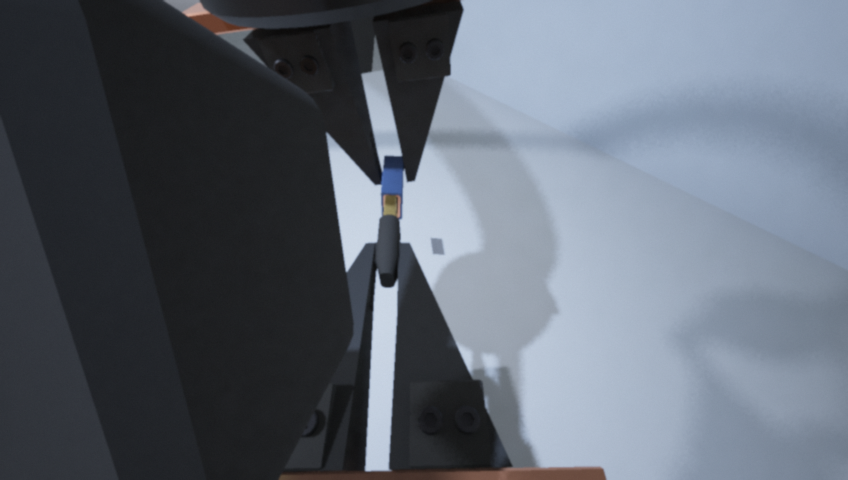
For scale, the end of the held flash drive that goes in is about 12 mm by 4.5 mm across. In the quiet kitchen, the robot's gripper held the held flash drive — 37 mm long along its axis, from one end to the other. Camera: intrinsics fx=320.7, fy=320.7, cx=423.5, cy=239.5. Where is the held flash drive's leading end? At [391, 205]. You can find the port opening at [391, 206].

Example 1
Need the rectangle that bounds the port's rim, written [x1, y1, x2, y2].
[385, 196, 397, 216]
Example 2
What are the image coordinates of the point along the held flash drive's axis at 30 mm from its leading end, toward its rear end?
[387, 264]
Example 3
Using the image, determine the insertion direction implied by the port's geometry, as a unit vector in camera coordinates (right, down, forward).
[-0.02, -0.80, 0.60]
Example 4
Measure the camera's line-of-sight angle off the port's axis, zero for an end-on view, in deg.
47.7°
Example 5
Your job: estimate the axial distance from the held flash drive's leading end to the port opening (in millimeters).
1.9 mm
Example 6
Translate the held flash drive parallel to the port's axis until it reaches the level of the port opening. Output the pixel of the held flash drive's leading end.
[391, 202]
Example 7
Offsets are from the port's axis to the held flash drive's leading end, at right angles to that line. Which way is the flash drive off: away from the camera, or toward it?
toward
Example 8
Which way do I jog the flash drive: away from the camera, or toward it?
away
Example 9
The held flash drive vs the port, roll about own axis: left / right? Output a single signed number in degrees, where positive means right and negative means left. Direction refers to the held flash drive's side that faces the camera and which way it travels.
-3.9
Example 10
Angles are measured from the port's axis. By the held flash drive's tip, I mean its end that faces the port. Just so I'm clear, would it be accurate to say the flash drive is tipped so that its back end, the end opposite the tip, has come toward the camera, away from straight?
Yes
